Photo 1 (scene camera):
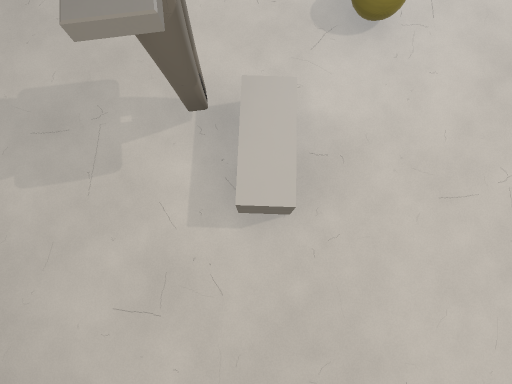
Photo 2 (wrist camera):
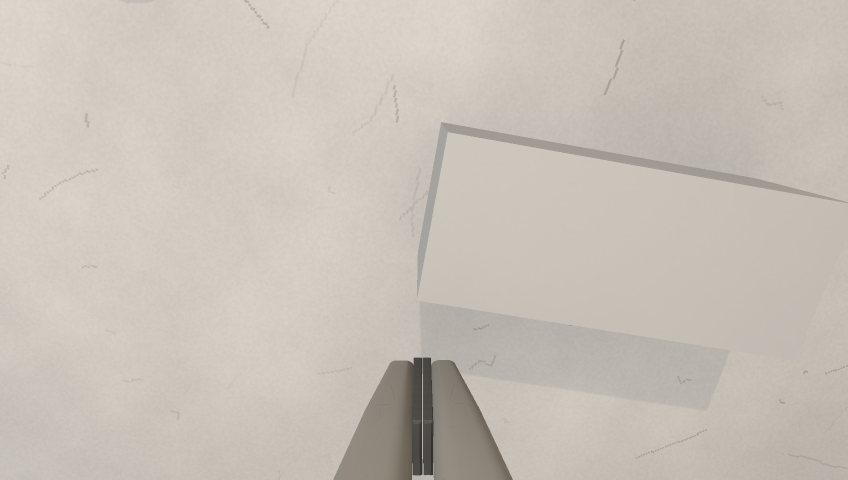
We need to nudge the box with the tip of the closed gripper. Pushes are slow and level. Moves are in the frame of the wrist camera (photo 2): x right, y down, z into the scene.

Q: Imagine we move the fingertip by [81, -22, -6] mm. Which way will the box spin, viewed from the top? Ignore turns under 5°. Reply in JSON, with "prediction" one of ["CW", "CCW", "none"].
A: {"prediction": "CCW"}

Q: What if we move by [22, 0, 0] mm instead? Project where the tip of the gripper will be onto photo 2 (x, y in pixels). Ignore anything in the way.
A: [512, 380]
